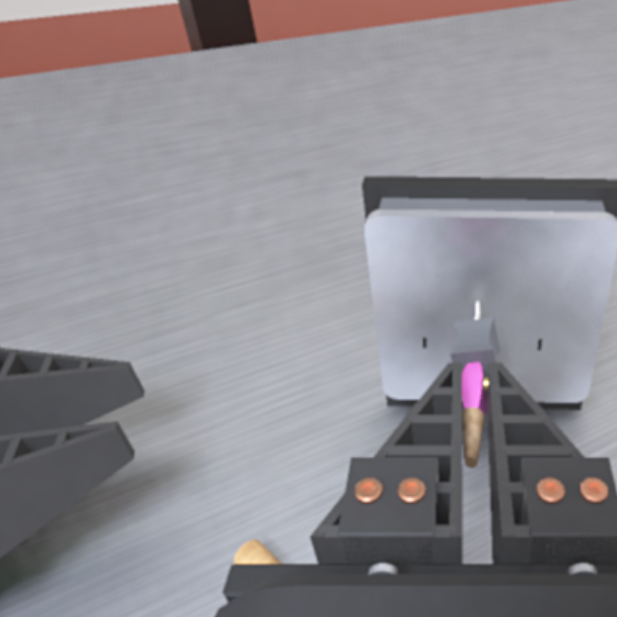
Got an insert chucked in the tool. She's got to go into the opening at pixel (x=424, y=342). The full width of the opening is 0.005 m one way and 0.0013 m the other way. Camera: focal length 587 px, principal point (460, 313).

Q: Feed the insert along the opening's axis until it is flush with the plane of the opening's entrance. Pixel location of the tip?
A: (478, 306)
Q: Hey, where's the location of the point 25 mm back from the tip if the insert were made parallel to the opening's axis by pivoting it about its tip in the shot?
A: (478, 360)
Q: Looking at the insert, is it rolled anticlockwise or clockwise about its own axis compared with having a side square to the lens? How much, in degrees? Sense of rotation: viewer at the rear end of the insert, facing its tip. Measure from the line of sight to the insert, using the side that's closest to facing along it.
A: Unclear from this view: somewhere between 13° clockwise and 25° anticlockwise. A closer look or another angle would help.
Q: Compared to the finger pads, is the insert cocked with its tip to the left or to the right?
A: Right
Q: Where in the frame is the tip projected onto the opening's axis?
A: (424, 343)
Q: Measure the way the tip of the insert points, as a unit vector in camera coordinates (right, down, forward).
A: [0.06, -0.63, 0.77]
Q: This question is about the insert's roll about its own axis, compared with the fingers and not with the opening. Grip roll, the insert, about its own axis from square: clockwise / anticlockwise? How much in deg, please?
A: Unclear from this view: somewhere between 1° anticlockwise and 39° anticlockwise. A closer look or another angle would help.
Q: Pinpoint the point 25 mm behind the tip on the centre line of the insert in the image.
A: (476, 360)
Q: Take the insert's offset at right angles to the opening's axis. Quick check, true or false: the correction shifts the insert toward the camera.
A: False
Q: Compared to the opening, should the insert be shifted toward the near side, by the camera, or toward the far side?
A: Toward the far side, 17.1 mm.
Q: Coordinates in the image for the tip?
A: (478, 306)
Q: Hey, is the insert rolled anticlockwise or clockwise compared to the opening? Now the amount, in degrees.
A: Can't tell exactly from this view: probably between 3° clockwise and 35° anticlockwise. I'd look again from closer, or from another side.
